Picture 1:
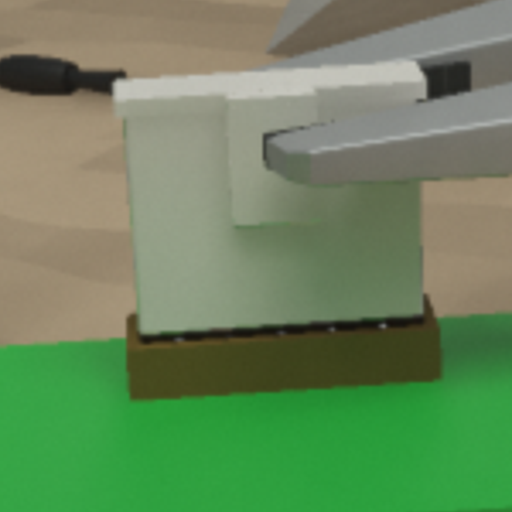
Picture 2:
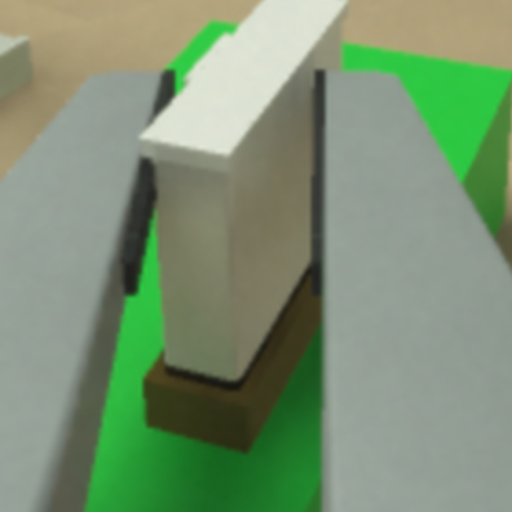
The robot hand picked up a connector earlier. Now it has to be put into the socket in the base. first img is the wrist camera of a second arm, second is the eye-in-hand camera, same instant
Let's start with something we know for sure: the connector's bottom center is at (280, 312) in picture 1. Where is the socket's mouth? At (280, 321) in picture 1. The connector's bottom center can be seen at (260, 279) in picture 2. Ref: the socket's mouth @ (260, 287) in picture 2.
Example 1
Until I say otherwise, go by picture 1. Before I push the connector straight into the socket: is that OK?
Yes. It's lined up and straight, so guide it straight in.

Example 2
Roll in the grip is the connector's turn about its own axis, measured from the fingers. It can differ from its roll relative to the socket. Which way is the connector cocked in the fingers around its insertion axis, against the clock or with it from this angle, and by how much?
With the clock, 19°

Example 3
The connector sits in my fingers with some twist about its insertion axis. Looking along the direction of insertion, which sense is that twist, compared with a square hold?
Clockwise
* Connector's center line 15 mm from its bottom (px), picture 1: (273, 190)
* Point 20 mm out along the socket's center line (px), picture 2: (256, 136)
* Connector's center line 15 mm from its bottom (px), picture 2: (257, 167)
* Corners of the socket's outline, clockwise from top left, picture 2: (278, 200), (345, 214), (238, 393), (160, 373)
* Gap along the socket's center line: 1.1 mm
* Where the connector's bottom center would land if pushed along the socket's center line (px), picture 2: (260, 287)
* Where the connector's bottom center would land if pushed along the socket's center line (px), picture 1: (280, 321)
